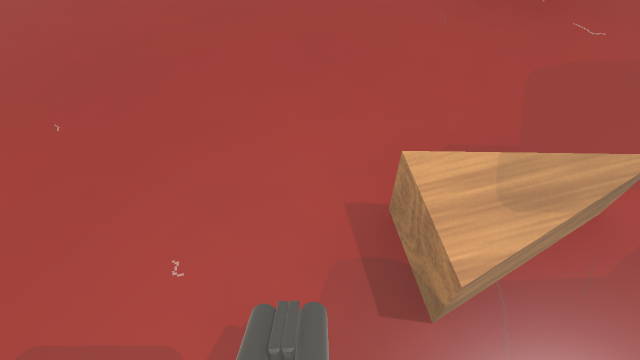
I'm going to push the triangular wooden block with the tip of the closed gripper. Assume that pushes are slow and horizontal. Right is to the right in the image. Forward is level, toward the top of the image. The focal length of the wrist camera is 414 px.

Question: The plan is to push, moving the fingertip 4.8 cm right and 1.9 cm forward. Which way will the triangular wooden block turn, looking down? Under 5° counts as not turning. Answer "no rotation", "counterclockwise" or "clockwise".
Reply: counterclockwise

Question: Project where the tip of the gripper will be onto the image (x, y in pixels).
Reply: (474, 259)

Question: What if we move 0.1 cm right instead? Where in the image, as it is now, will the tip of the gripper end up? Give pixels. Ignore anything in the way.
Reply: (295, 335)

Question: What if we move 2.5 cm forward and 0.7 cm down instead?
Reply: (296, 250)

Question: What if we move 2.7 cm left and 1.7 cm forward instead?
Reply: (192, 268)
